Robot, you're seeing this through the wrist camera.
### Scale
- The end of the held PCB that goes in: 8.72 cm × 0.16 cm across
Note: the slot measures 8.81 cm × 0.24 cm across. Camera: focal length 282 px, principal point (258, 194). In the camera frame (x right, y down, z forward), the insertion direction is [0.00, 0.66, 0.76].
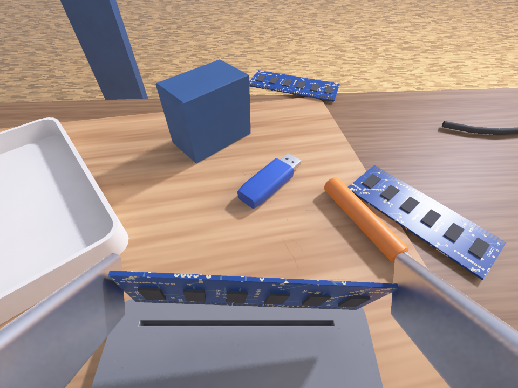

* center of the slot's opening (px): (236, 323)
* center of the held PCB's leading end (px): (250, 304)
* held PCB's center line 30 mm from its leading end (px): (259, 282)
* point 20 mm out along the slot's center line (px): (233, 307)
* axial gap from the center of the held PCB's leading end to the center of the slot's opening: 21.8 mm
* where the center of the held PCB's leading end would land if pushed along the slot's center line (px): (251, 321)
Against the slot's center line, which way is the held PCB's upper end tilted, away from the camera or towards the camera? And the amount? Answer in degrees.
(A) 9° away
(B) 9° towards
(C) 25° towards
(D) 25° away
B
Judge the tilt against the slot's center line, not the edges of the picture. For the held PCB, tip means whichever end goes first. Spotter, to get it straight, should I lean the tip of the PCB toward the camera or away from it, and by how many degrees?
Toward the camera, 9°
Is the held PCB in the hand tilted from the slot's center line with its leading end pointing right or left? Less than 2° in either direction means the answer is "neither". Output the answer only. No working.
left
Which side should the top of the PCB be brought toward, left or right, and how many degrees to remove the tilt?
Left, 6°
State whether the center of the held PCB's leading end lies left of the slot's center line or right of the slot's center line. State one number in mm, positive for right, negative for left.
6.7
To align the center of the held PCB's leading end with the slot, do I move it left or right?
left
